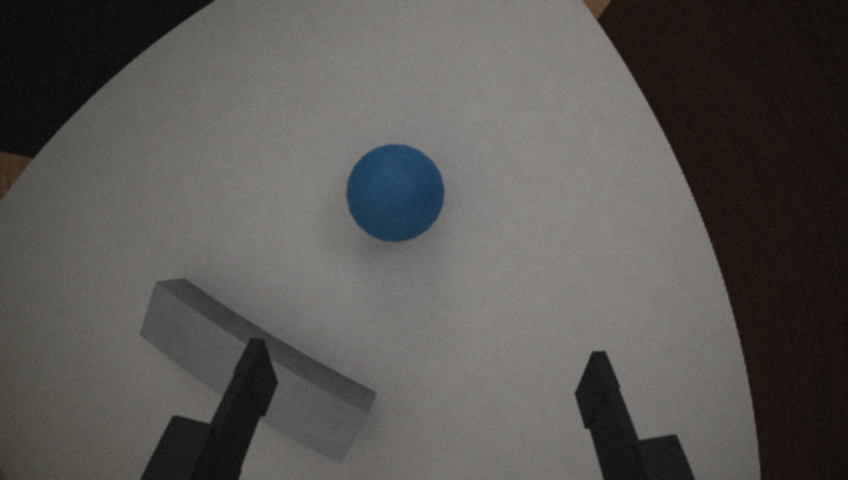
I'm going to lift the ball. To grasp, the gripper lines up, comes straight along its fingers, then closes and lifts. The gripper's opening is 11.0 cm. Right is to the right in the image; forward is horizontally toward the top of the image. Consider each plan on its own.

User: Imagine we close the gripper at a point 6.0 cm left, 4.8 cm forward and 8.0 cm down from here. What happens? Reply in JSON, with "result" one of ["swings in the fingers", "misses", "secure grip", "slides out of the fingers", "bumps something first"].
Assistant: {"result": "bumps something first"}

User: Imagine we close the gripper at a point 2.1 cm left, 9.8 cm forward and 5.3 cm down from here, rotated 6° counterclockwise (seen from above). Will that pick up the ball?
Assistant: No.

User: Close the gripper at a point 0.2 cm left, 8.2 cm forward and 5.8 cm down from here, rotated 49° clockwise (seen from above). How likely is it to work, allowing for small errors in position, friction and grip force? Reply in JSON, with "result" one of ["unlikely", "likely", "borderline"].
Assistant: {"result": "borderline"}
